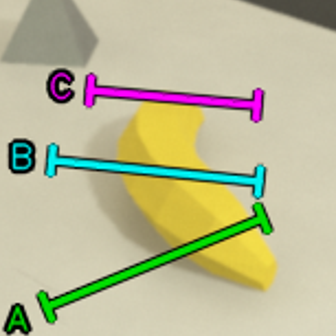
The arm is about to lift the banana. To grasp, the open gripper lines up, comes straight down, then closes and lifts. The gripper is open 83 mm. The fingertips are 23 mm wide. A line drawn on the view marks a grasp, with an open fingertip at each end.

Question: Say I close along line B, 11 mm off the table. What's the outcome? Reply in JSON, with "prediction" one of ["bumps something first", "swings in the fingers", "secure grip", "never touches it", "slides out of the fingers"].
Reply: {"prediction": "secure grip"}
